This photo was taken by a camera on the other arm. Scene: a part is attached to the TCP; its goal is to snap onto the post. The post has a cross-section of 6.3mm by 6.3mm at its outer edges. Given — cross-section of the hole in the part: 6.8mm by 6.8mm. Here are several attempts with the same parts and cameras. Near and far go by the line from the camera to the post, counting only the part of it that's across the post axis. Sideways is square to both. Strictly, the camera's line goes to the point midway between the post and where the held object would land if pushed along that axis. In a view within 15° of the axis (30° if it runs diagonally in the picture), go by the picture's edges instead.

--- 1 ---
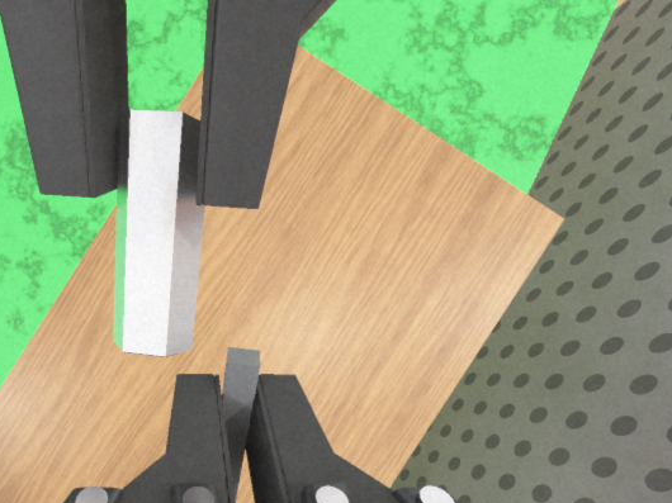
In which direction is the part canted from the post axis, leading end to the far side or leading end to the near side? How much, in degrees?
Near side, 14 degrees

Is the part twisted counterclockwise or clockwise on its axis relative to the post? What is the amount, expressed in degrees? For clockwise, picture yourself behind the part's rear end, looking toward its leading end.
Clockwise, 30 degrees
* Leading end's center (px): (152, 346)
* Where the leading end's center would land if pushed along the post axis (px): (152, 354)
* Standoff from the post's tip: 1.7 mm

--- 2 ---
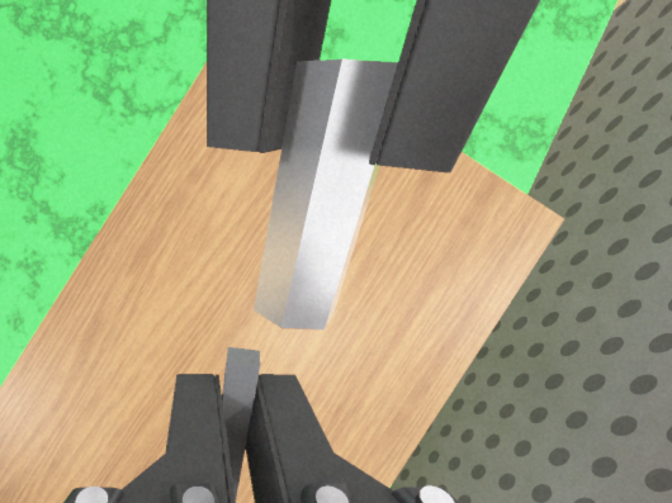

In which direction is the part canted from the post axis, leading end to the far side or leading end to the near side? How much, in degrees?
Far side, 3 degrees

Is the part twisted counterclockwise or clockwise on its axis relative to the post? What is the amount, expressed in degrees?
Clockwise, 21 degrees
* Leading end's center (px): (293, 313)
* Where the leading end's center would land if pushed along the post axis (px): (285, 351)
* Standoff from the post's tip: 8.2 mm

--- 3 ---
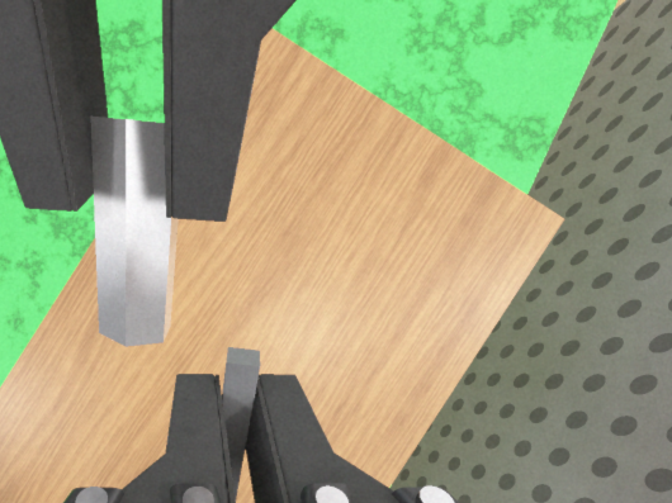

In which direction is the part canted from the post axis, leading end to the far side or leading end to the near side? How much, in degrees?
0 degrees

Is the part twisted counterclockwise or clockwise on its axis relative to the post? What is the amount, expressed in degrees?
0 degrees
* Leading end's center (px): (135, 330)
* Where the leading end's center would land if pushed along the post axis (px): (135, 335)
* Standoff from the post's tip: 1.0 mm

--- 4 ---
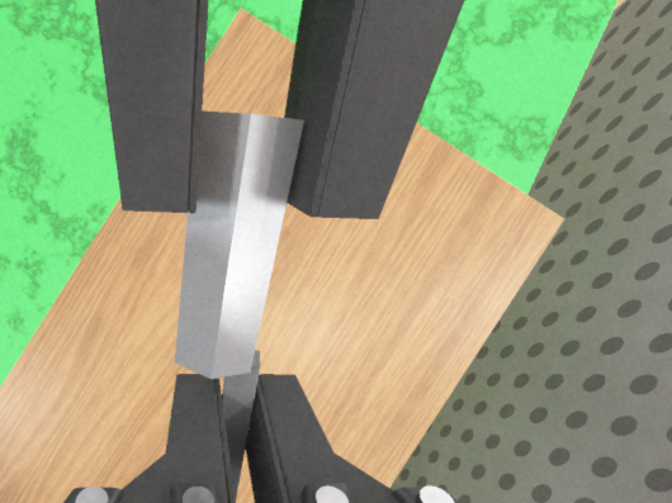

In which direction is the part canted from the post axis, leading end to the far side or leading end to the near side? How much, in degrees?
Near side, 1 degree

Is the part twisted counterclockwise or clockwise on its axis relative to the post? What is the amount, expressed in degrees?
Counterclockwise, 3 degrees
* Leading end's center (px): (212, 358)
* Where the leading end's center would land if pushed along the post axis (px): (211, 366)
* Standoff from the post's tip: 1.9 mm

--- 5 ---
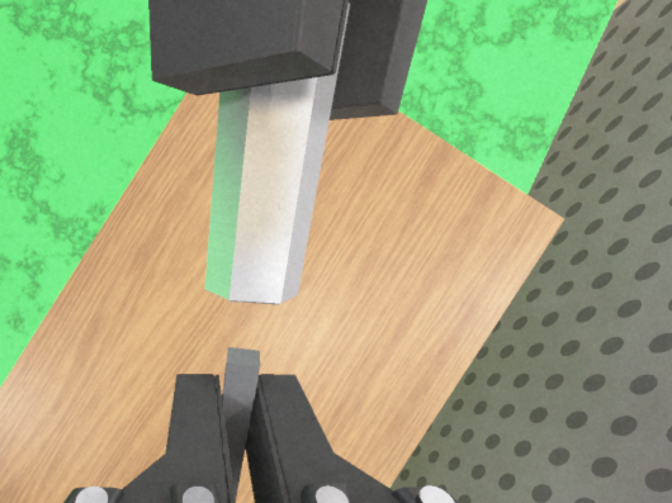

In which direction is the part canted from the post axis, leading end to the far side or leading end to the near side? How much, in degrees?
Near side, 8 degrees

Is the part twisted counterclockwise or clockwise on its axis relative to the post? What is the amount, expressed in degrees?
Counterclockwise, 34 degrees
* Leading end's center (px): (250, 293)
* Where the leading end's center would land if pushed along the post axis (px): (239, 367)
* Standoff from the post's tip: 14.2 mm

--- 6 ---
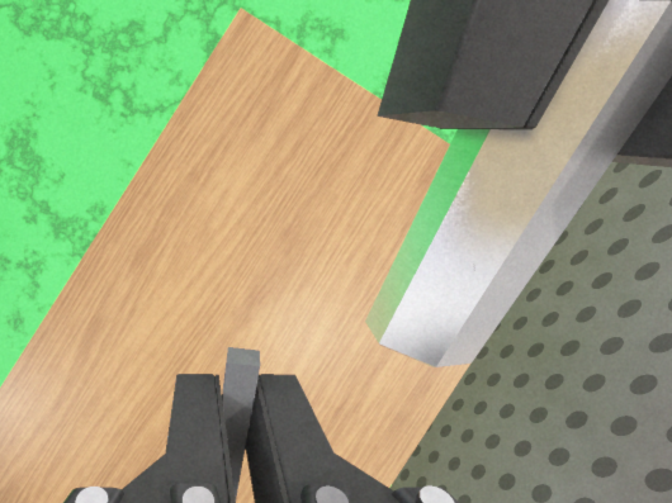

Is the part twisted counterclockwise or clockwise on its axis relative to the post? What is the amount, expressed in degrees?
Counterclockwise, 1 degree
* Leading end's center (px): (414, 342)
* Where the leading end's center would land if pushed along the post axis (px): (389, 400)
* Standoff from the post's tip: 10.8 mm

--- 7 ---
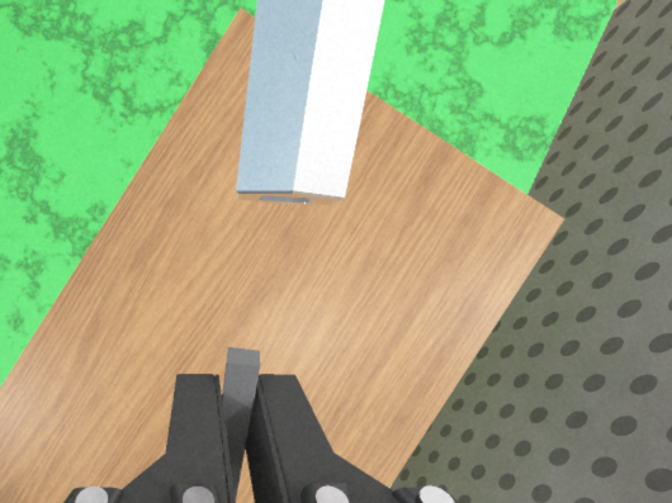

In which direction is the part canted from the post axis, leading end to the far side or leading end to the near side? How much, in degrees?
Near side, 13 degrees

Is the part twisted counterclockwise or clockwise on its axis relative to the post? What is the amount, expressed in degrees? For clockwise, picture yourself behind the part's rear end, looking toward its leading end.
0 degrees
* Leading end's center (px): (285, 199)
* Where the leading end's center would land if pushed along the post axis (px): (253, 381)
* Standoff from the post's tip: 29.1 mm

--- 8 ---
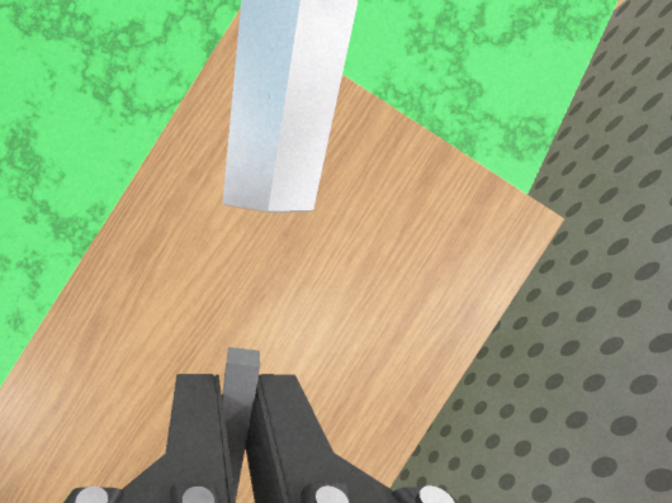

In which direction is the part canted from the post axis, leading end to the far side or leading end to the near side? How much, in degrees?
0 degrees

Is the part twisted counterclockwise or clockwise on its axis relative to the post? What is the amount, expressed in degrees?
0 degrees
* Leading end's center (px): (266, 204)
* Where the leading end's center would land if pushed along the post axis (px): (243, 356)
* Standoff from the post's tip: 27.1 mm
